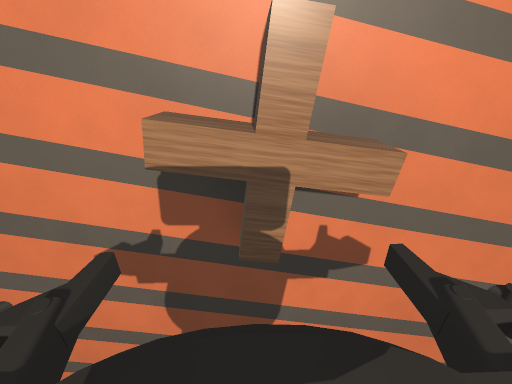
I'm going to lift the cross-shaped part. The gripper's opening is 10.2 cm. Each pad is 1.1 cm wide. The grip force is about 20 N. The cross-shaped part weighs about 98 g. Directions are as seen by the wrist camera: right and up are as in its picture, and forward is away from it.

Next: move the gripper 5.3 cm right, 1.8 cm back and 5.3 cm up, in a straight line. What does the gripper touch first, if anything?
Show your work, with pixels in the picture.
Path of the gripper's tip: (253, 259) to (428, 98)
Height above the table: 6.8 cm to 6.4 cm
Nothing is in the way.
Answer: Nothing

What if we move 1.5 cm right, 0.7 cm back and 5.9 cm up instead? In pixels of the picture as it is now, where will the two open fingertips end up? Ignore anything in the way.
(149, 99) and (439, 94)

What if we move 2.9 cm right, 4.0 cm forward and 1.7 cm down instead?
(213, 272) and (397, 266)

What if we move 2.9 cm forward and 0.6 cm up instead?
(152, 232) and (354, 226)
